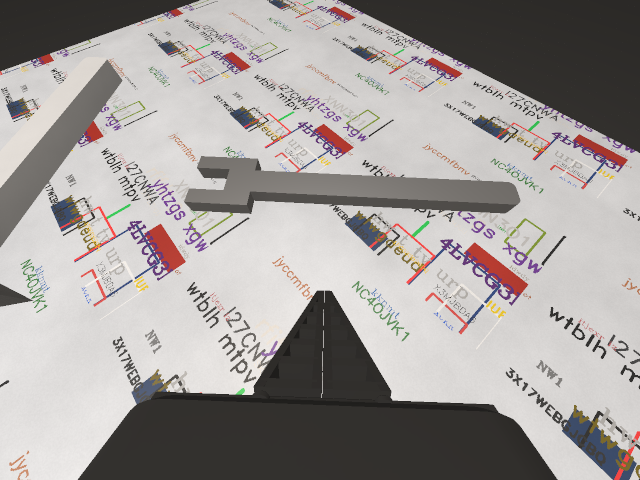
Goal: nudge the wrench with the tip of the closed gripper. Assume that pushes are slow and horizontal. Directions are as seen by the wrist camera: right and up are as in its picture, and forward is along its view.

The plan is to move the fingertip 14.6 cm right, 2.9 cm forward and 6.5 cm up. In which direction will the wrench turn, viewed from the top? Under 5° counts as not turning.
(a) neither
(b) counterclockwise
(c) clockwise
a

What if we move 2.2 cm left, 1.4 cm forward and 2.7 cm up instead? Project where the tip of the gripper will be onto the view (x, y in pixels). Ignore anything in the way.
(288, 250)

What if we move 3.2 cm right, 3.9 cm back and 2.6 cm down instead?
(403, 385)
